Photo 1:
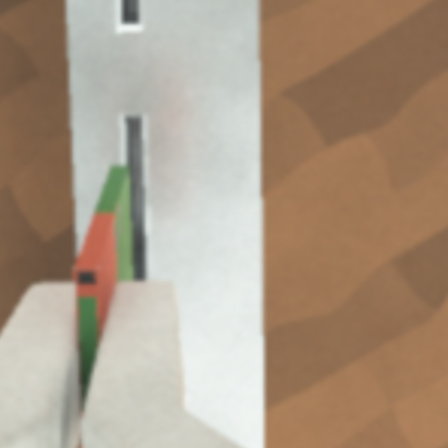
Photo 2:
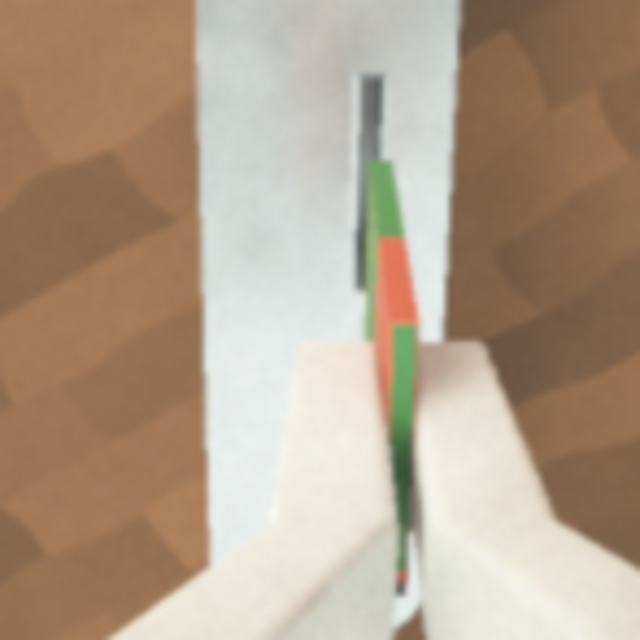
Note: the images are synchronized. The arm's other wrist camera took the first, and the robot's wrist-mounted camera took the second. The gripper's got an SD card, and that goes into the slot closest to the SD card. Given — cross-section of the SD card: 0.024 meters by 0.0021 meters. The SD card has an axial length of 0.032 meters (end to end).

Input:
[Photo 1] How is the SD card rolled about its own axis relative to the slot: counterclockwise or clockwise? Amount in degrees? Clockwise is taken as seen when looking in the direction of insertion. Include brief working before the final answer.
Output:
Across its leading end, its midline runs from (114, 260) to (132, 260)
Matched to the slot, that would run from (114, 260) to (132, 260)
So it's rolled about 0°
=> 0°
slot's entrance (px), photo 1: (135, 201)
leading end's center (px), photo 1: (123, 260)
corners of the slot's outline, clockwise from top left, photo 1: (124, 117), (142, 117), (147, 282), (130, 283)
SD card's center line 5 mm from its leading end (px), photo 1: (119, 276)
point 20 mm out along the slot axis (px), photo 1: (124, 254)
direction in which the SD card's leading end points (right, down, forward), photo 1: [-0.06, -0.18, 0.98]
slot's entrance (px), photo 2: (368, 191)
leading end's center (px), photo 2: (376, 282)
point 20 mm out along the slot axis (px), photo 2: (376, 270)
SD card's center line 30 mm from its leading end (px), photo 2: (397, 452)
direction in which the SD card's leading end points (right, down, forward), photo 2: [0.00, -0.46, 0.89]
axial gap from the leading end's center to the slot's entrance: 22.3 mm
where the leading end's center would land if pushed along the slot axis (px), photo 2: (368, 192)
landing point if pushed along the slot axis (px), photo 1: (136, 200)
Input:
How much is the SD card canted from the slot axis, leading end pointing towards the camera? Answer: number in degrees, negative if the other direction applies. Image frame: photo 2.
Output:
0
